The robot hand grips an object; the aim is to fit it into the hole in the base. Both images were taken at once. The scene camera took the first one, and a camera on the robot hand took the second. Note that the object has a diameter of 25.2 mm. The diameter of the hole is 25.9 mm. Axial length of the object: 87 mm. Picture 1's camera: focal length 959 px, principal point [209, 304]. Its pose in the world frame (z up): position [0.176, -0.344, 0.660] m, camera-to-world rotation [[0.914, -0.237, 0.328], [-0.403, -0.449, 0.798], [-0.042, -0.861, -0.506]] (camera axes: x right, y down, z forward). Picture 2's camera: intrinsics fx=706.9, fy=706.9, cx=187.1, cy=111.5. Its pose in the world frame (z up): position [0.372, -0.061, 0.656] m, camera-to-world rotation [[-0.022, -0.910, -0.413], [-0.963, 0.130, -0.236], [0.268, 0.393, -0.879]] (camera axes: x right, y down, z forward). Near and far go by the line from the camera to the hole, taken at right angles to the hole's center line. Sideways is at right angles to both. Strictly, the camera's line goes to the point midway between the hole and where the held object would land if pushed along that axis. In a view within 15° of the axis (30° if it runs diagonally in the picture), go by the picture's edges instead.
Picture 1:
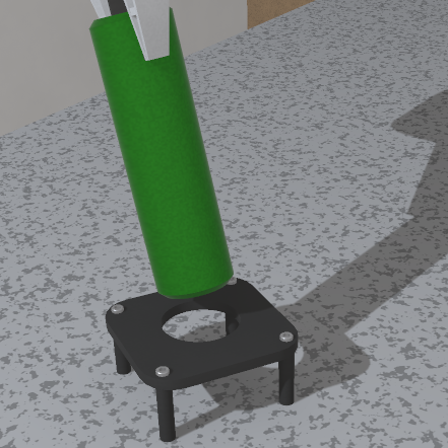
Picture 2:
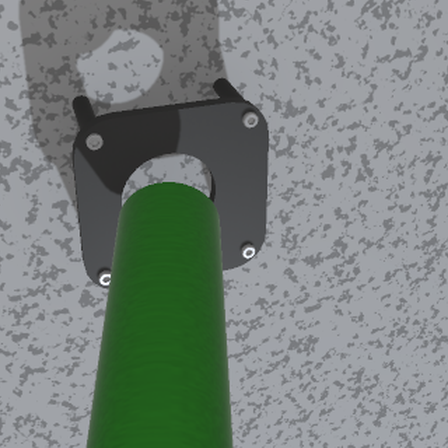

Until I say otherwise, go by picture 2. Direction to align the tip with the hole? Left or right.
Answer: right
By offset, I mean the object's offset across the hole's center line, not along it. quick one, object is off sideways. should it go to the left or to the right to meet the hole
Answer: to the right
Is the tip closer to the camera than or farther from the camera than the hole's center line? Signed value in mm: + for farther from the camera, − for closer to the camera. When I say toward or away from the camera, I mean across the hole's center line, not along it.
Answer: -1.4
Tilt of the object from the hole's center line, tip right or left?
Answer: right
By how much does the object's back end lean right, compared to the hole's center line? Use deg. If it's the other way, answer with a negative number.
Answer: -16
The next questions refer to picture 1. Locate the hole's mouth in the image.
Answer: [200, 320]
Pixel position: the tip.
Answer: [196, 287]
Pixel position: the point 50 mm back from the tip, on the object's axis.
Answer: [159, 134]
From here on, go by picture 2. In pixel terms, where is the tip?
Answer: [169, 218]
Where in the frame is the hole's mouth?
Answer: [169, 196]
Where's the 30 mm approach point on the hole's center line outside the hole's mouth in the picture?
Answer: [201, 262]
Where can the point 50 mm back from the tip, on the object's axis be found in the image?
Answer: [162, 382]
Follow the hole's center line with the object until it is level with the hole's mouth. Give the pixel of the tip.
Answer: [159, 197]
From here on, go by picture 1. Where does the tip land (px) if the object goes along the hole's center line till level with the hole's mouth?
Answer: [198, 316]
